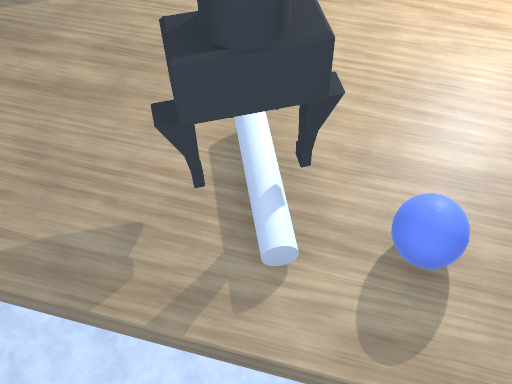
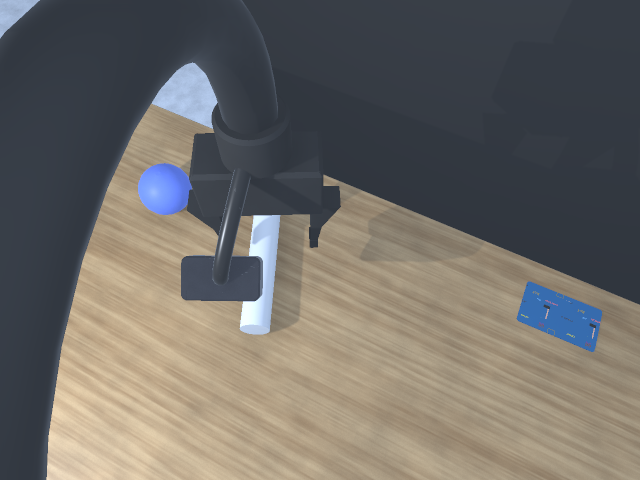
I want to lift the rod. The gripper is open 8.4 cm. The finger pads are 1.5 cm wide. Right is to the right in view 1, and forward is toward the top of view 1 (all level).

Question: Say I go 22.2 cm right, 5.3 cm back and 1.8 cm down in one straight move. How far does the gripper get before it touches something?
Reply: About 16.3 cm
